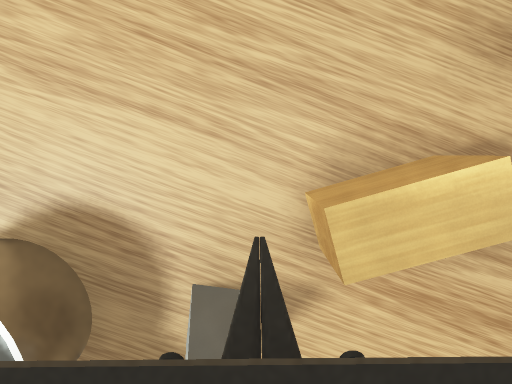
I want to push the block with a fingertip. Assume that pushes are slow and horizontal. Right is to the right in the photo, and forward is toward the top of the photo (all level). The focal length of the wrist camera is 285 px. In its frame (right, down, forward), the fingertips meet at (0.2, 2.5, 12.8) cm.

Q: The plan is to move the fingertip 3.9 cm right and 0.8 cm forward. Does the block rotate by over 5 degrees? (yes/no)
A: no
